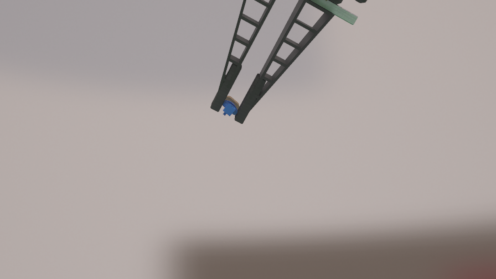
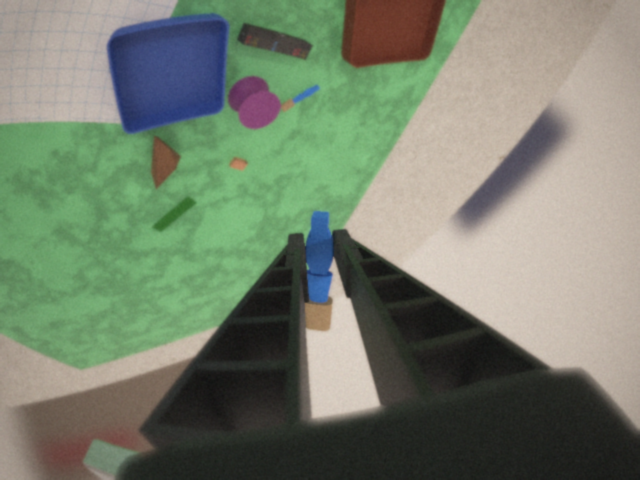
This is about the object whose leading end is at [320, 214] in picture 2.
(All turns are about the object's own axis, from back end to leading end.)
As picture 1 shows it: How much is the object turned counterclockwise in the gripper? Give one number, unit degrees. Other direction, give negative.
-13
